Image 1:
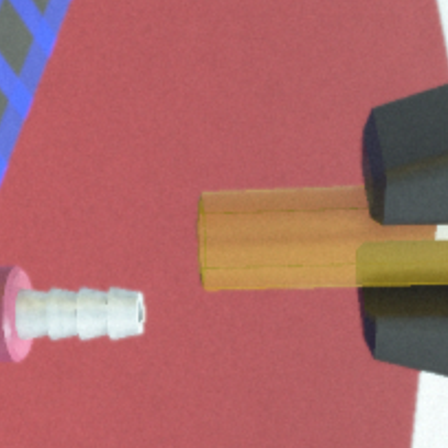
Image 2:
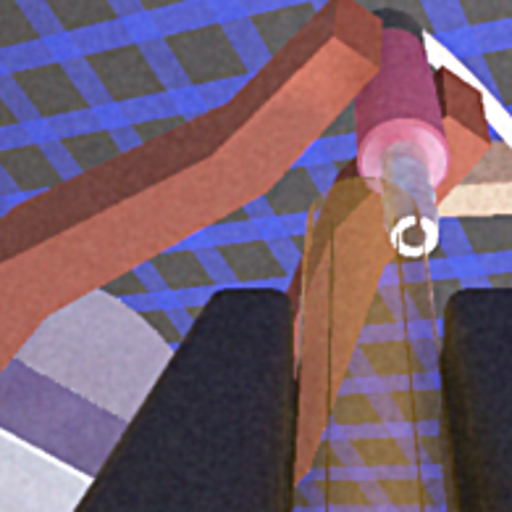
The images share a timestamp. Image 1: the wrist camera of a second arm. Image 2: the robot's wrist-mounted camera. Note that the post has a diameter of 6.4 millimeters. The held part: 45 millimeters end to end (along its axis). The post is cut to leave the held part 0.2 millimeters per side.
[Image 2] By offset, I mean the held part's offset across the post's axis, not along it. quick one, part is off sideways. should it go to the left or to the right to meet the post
to the right
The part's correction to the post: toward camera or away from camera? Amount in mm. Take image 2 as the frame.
Away from camera, 7.2 mm.
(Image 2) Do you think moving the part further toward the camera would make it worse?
Yes
